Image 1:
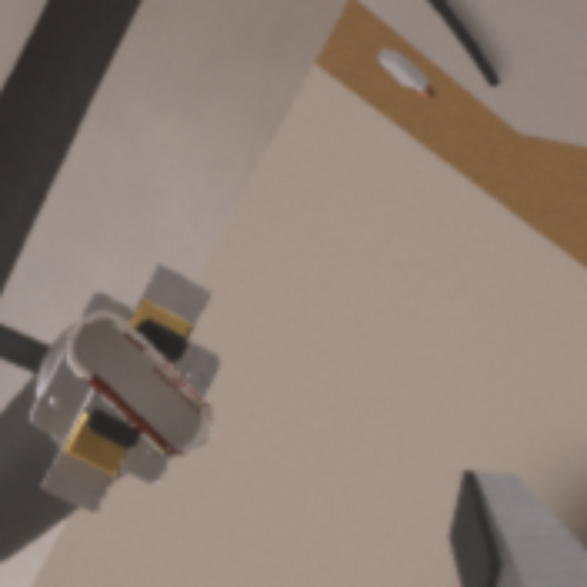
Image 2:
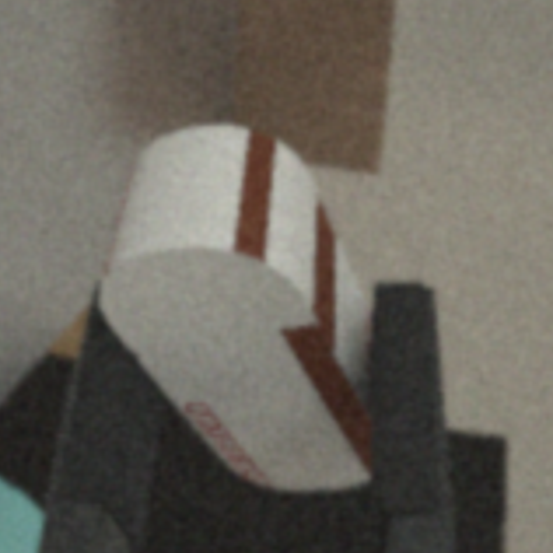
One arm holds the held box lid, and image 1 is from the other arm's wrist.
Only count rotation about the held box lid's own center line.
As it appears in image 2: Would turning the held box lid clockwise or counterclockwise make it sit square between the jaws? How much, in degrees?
16° clockwise

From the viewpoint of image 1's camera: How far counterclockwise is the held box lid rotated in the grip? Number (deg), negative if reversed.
-16

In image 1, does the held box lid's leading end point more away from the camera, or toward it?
Toward

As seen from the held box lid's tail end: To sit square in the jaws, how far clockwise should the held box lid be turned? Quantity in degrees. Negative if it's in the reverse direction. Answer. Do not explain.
16

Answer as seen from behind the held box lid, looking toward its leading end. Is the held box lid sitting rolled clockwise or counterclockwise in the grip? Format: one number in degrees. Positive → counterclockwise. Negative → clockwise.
16
